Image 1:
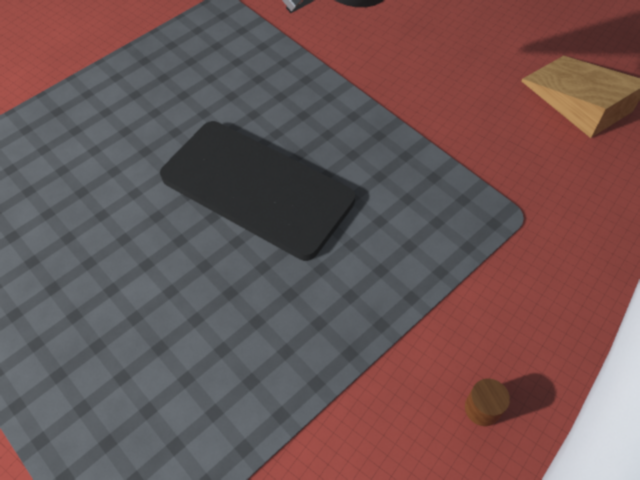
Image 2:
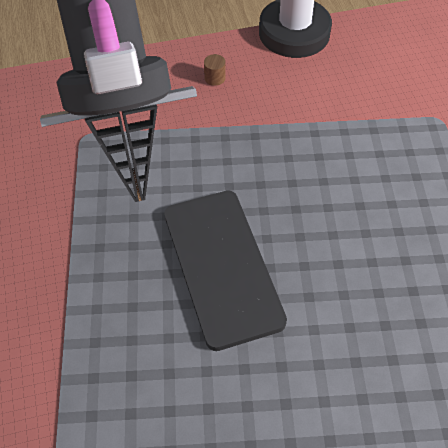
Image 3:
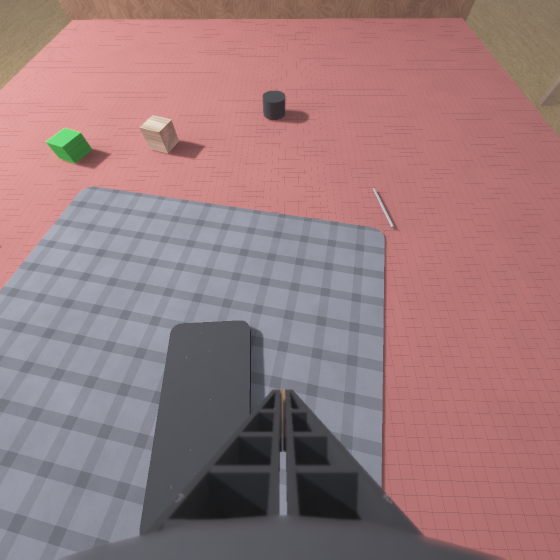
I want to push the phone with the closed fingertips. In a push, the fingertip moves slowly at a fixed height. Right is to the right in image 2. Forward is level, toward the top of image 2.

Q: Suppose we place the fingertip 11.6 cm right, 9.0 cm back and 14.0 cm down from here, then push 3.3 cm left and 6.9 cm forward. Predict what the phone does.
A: It slides along with almost no turn.
